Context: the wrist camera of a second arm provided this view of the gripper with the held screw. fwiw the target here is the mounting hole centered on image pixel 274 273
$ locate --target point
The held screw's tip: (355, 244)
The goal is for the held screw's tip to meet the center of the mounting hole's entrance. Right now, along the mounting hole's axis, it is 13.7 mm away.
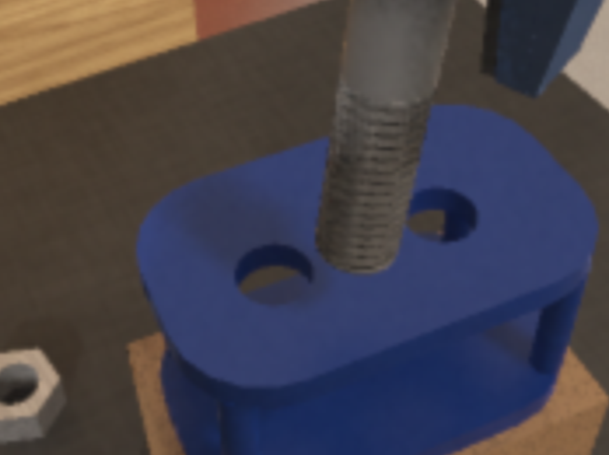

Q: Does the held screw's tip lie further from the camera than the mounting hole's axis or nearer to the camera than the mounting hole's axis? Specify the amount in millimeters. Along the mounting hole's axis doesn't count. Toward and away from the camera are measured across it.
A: 7.1 mm nearer

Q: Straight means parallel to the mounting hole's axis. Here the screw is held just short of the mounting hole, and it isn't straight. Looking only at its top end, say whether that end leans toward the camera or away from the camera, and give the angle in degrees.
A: Away from the camera, 2°

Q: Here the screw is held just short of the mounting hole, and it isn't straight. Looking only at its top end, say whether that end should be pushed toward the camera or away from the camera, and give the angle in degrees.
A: Toward the camera, 2°

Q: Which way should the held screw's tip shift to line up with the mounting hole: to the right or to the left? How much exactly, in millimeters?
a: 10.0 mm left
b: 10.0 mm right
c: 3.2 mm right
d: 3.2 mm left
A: a

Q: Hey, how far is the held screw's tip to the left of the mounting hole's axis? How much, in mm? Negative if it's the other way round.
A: -10.0

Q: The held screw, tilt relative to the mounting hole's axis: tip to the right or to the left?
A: Left

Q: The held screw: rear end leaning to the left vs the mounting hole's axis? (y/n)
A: No
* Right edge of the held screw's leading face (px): (397, 247)
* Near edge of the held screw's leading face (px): (357, 276)
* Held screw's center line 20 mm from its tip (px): (381, 111)
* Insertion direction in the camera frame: [0.03, 0.73, 0.68]
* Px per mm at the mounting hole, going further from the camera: 5.9
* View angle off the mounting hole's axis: 40°
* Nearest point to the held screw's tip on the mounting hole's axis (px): (270, 200)
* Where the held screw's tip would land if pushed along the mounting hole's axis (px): (353, 318)
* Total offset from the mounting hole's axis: 12.3 mm
